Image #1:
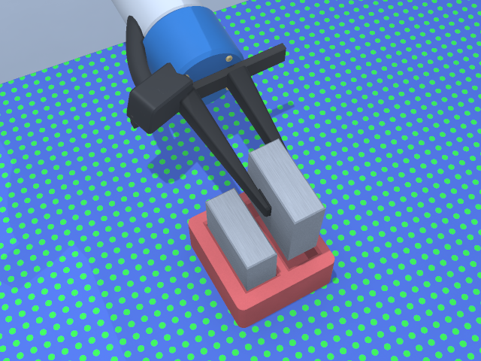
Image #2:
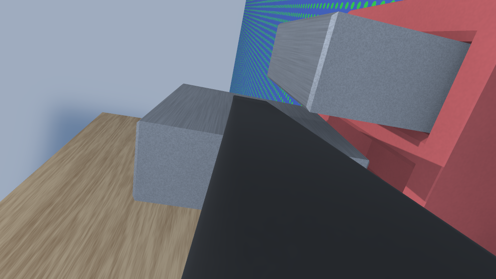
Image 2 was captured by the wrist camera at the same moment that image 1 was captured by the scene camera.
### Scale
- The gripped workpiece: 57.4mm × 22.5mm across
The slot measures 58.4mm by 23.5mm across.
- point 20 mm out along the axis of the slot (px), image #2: (297, 152)
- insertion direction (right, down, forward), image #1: [0.01, 0.51, 0.86]
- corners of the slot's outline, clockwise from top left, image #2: (326, 111), (407, 167), (376, 235), (313, 155)
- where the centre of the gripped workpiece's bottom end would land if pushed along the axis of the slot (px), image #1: (280, 226)
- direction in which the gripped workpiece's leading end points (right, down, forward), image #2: [0.98, 0.17, 0.11]
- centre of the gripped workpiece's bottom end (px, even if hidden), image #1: (280, 220)
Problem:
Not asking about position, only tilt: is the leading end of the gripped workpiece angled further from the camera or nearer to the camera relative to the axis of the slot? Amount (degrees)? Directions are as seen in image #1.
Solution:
further, 2.9°
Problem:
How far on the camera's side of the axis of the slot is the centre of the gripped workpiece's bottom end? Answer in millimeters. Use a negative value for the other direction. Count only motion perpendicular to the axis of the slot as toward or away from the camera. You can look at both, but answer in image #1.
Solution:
-0.4
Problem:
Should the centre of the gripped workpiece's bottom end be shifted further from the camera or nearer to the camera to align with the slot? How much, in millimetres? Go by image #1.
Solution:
nearer, 0.4 mm
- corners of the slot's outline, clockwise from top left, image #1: (247, 203), (275, 189), (318, 252), (289, 268)
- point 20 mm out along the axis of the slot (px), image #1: (283, 213)
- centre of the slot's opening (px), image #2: (346, 159)
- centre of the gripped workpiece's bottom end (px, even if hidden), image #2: (325, 154)
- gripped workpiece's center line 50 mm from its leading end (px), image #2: (192, 132)
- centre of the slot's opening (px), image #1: (282, 227)
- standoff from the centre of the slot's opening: 9.7 mm
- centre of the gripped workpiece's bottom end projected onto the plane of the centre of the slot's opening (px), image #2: (348, 158)
